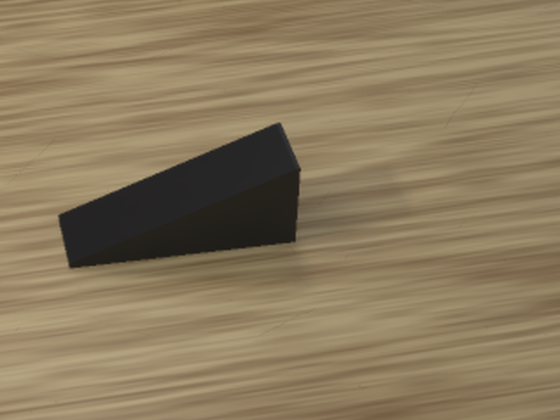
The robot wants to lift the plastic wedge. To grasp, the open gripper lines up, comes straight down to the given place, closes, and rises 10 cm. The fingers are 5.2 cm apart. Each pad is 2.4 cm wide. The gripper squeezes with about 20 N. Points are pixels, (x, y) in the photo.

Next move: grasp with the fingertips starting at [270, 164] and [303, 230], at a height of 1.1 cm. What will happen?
It's held firmly, and lifts cleanly.
